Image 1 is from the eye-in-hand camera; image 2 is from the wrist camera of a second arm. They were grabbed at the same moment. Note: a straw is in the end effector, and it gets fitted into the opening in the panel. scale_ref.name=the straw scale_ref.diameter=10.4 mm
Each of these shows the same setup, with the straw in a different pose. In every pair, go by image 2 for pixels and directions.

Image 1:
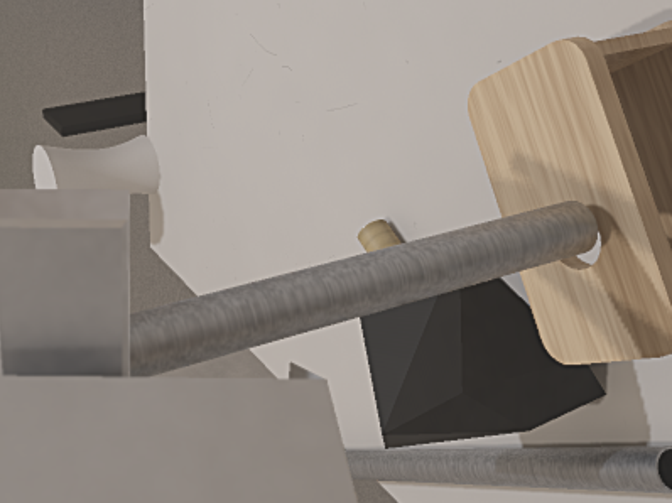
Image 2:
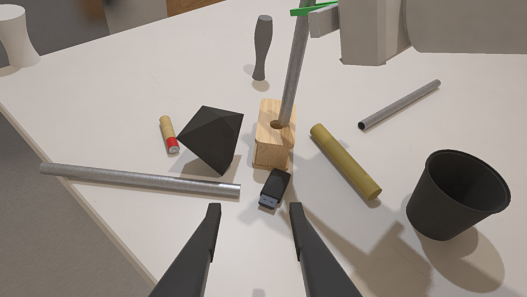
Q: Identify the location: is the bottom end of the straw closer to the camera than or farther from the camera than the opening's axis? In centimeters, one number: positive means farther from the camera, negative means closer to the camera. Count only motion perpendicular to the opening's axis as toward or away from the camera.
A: 0.23
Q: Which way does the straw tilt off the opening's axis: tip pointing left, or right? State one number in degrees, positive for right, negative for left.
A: 0
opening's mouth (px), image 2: (276,124)

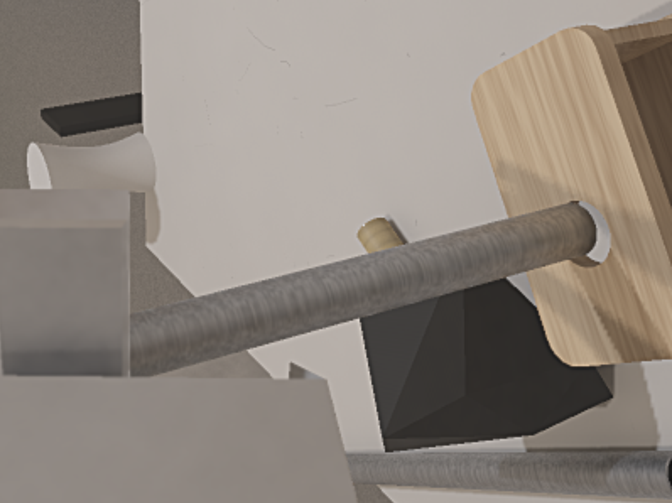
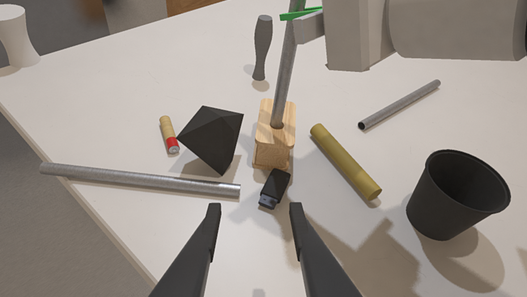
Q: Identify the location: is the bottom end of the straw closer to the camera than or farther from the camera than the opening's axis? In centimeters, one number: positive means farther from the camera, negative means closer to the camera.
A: 0.11
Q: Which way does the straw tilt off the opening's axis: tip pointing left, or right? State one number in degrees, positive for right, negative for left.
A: 0
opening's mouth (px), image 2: (276,124)

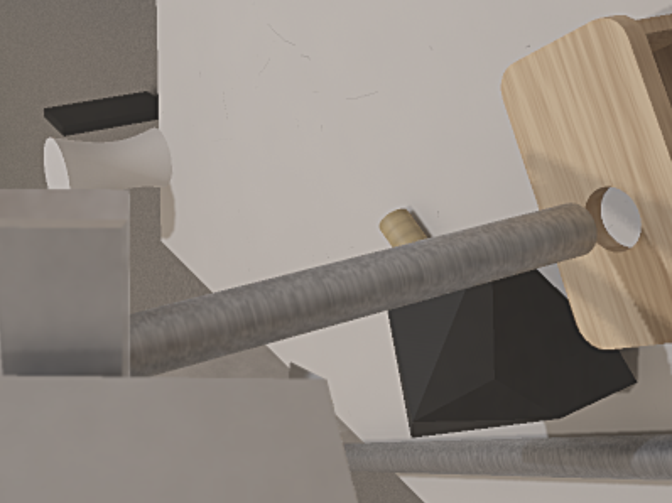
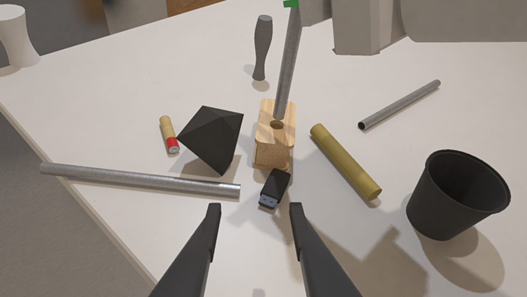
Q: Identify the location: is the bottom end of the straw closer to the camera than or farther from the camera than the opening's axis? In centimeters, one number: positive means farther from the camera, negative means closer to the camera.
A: 0.00
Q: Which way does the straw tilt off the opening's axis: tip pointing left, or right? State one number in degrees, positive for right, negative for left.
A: 0
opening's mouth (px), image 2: (276,124)

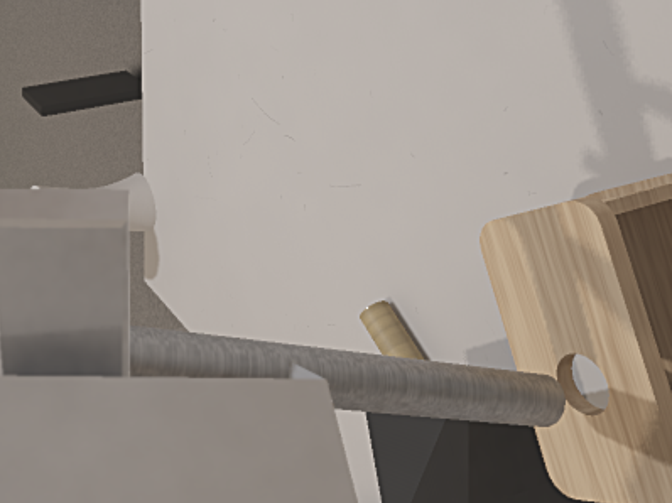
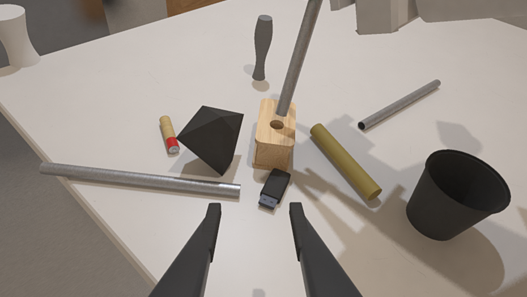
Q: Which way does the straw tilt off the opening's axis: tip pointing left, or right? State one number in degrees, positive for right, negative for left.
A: -6
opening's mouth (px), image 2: (276,124)

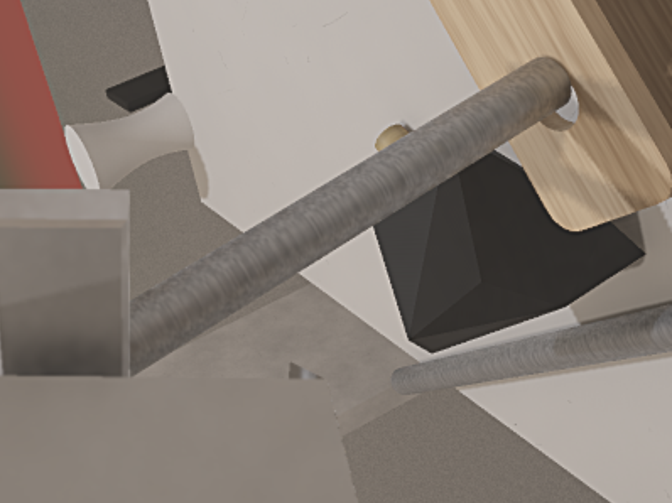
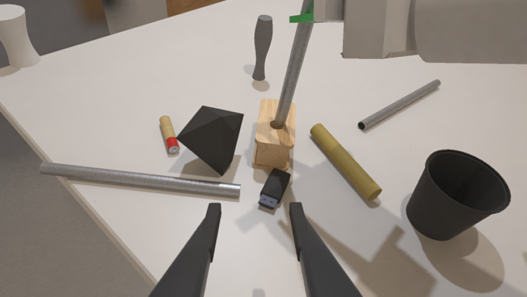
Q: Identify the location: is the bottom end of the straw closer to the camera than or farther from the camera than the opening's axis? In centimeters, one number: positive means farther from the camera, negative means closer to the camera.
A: 0.30
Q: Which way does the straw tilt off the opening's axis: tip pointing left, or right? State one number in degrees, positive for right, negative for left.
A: -3
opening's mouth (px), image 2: (276,124)
